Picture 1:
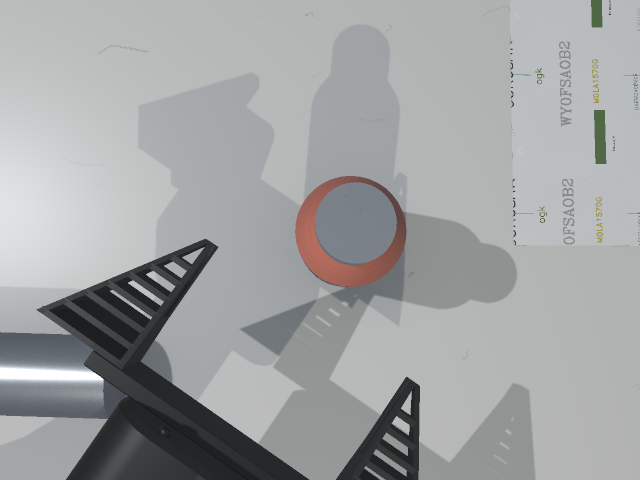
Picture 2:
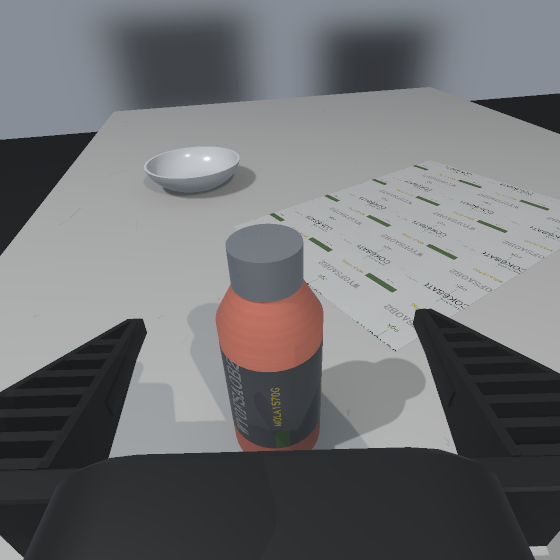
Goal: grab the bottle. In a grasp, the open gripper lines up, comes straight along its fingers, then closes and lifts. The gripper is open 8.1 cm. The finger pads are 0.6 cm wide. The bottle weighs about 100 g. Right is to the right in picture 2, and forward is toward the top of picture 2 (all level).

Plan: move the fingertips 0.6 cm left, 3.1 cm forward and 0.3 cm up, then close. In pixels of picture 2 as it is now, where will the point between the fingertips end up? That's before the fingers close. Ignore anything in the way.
[262, 257]

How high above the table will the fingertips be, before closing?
10.5 cm

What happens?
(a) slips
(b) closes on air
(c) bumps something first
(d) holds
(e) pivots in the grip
d

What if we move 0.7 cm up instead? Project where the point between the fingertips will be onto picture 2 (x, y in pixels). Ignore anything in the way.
[277, 304]

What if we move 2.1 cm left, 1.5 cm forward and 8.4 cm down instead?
[241, 438]
